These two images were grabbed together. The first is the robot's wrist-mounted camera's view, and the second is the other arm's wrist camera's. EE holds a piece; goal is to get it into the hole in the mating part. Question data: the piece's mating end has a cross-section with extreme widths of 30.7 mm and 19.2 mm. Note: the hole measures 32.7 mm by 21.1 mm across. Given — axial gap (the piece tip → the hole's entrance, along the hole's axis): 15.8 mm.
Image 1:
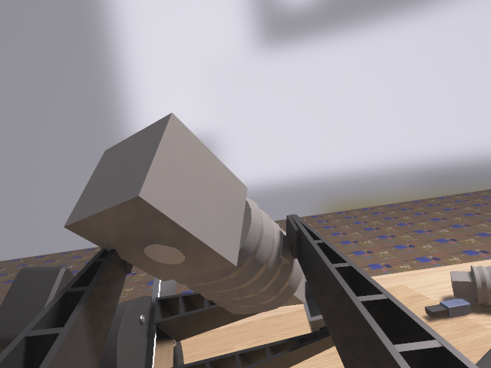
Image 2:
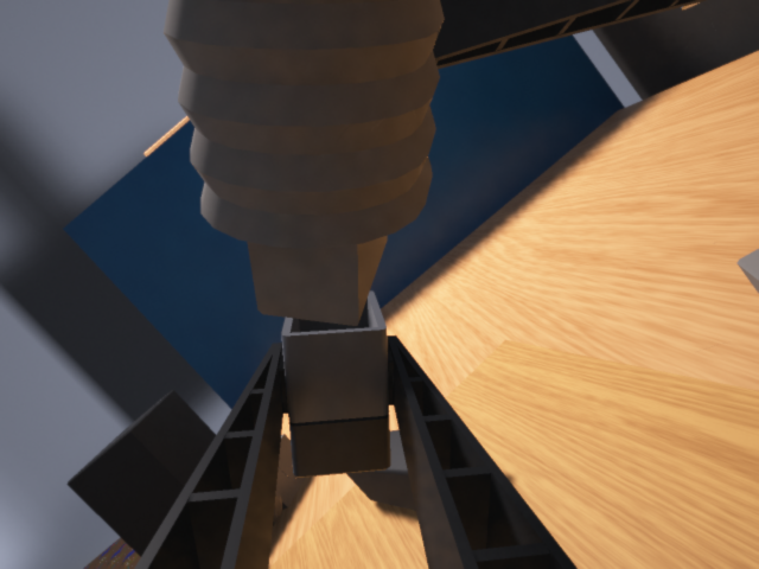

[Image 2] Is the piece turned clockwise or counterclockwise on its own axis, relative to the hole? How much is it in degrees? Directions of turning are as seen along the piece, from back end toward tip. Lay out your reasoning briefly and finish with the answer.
Across its tip, its midline runs from x=288, y=272 to x=372, y=282
Matched to the hole, that would run from x=285, y=279 to x=373, y=275
So it's rolled about 17° clockwise
So: 17 degrees clockwise
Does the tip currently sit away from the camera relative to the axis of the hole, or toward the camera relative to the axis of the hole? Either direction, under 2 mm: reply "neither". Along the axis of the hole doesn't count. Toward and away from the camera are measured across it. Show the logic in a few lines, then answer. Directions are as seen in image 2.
Image 2: tip at x=329, y=277, hole at x=333, y=310
Image 1: tip at x=280, y=289, hole at x=334, y=292
Let g be the gap along the axis, d the offset away from image 2's camera, and s the offset to the right in image 2
s ≈ -0.4 mm
In image 2 it looks 6.9 mm out along the axis: 0.96 g + 0.29 d = 6.9
In image 1 it looks -27.8 mm across the axis (right is positive): 0.98 d + 0.2 s = -27.8
Solving: g = 15.7 mm, d = -28.3 mm
So: Toward
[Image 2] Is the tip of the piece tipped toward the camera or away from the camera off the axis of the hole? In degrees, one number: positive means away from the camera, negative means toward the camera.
+21
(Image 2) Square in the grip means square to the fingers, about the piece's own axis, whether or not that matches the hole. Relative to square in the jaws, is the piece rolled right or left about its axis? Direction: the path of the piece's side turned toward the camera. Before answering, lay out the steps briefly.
Across its tip, its midline runs from x=288, y=272 to x=372, y=282
Square in the fingers, that would run from x=285, y=279 to x=373, y=275
So it's rolled about 16° left
So: Left
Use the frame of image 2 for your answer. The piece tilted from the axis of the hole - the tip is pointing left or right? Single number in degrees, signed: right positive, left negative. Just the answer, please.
0
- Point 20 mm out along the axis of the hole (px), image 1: x=331, y=272
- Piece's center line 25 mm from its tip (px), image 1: x=253, y=270
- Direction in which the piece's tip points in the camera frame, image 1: [0.57, 0.57, 0.59]
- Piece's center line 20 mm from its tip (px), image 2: x=325, y=188
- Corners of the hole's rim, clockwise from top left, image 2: x=297, y=296, x=367, y=292, x=378, y=327, x=290, y=332
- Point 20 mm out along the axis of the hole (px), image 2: x=329, y=237
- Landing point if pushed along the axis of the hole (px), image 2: x=333, y=348
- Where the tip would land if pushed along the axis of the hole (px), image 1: x=284, y=303
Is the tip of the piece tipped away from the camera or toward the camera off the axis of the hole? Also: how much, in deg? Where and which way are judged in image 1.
1 degree away
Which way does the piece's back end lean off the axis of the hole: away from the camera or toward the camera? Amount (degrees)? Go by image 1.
1 degree toward
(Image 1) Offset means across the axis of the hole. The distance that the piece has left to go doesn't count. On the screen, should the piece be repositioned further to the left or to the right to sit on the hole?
It should be repositioned further to the right.
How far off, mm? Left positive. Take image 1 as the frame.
28.2 mm
